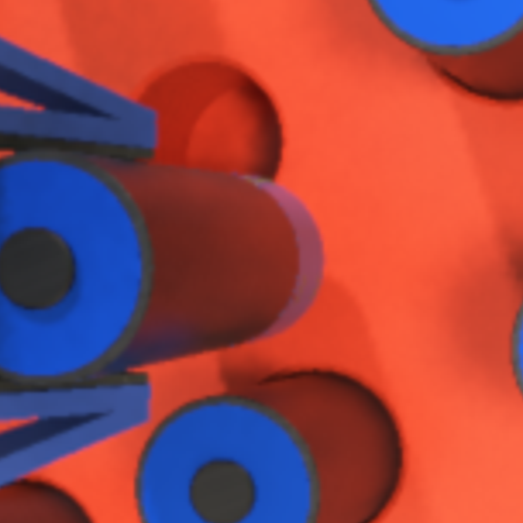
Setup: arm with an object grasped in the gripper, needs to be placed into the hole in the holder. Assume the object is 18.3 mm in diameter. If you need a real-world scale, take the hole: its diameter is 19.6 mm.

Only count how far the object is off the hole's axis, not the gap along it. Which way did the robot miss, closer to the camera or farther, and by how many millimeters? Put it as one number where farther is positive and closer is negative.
-10 mm
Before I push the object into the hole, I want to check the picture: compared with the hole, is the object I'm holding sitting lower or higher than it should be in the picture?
lower
